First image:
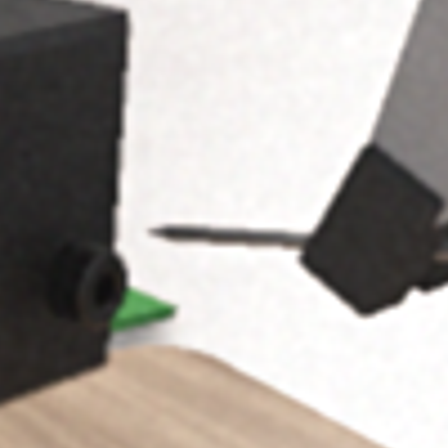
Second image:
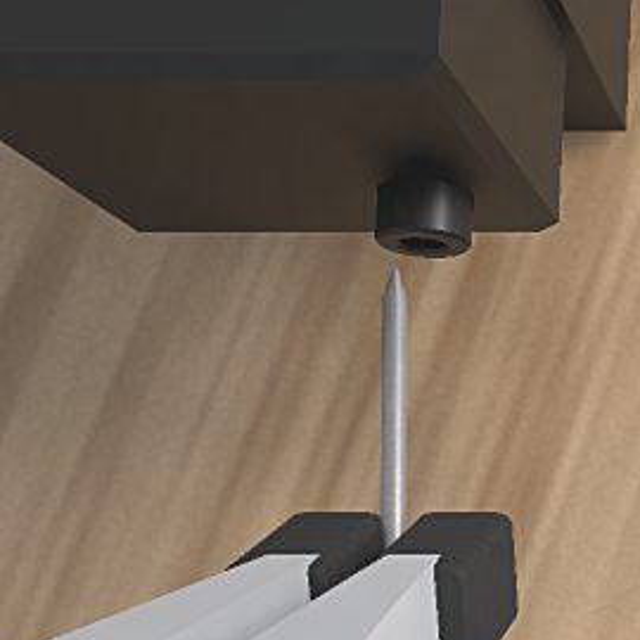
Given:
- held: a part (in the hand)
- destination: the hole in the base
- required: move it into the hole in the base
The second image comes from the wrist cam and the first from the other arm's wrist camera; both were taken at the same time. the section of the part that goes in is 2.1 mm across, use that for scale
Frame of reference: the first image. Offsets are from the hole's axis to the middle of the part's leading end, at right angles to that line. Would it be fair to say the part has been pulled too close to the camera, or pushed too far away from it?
pulled
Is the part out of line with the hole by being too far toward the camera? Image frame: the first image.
Yes
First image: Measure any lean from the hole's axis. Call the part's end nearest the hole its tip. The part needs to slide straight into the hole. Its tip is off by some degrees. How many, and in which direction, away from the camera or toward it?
2 degrees, toward the camera.
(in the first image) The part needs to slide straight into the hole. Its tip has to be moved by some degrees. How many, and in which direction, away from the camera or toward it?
2 degrees, away from the camera.
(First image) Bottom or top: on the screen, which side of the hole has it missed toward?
top
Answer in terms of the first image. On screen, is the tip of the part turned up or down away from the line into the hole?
down
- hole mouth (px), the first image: [107, 290]
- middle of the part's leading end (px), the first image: [145, 231]
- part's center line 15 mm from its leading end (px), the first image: [269, 238]
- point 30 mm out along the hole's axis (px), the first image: [339, 361]
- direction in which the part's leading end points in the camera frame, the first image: [-0.78, -0.08, 0.62]
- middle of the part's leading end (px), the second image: [395, 267]
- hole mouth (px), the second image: [422, 245]
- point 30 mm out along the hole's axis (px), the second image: [404, 561]
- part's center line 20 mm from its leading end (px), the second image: [393, 477]
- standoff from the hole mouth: 0.004 m
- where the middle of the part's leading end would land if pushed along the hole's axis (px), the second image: [398, 219]
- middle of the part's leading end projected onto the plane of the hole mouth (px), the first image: [112, 222]
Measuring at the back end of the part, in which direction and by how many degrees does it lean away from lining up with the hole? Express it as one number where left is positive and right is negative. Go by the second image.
-3°
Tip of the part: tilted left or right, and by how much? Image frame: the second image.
Left by 3°
